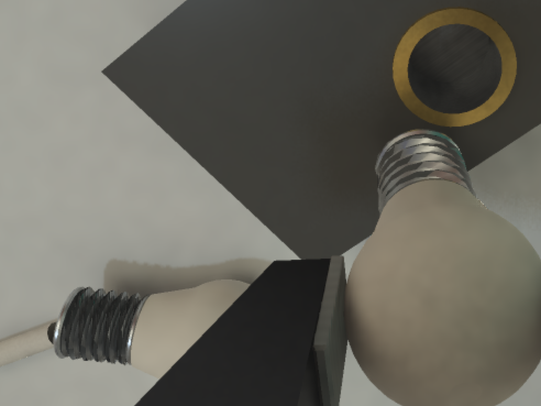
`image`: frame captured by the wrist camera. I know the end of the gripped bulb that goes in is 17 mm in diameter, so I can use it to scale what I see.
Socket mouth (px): [455, 70]
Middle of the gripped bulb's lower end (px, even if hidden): [419, 165]
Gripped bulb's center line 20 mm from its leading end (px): [433, 233]
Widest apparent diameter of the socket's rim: 95 px
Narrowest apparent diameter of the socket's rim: 89 px
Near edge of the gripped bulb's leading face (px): [413, 130]
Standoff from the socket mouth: 5.1 mm
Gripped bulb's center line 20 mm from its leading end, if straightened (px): [424, 224]
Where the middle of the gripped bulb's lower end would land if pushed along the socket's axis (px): [418, 152]
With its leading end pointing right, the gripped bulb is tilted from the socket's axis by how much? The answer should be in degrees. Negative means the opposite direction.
-3.1
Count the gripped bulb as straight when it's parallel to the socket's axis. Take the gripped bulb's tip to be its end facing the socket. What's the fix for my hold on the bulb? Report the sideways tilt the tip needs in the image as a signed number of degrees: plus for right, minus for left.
3.1°
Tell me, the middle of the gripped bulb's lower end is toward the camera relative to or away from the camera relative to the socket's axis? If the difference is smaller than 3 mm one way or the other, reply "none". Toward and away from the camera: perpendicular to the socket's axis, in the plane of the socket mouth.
Away
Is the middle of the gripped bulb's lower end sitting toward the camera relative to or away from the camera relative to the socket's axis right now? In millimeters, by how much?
15.7 mm away
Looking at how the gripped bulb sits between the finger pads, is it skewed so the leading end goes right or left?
Left
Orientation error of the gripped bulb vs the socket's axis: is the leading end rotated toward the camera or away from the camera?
Toward
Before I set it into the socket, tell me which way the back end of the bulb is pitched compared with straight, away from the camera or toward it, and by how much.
Away from the camera by 5.7°
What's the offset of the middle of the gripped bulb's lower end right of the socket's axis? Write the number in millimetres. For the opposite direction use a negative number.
-9.4
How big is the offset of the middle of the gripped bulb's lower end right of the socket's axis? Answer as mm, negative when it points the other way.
-9.4
